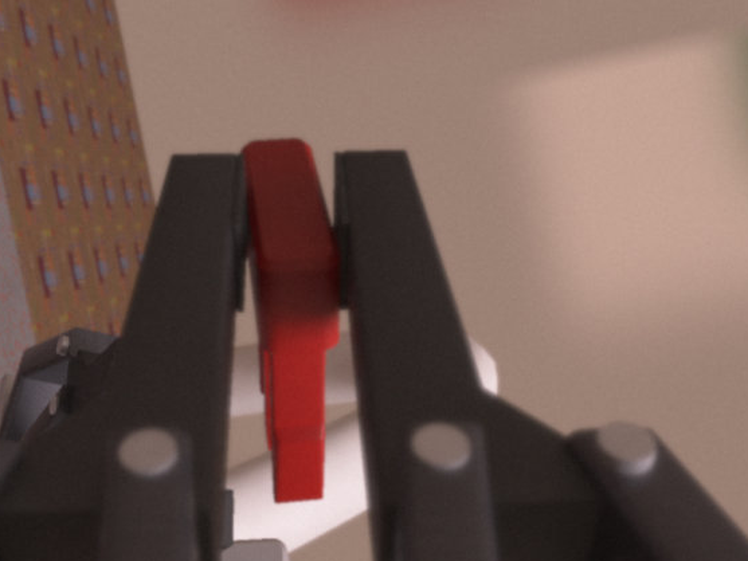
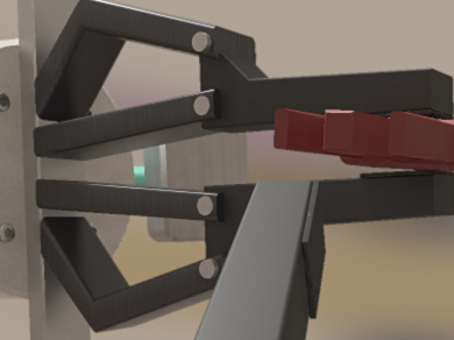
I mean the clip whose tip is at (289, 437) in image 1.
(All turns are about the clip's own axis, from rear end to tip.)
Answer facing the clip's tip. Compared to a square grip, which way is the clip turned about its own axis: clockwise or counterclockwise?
clockwise
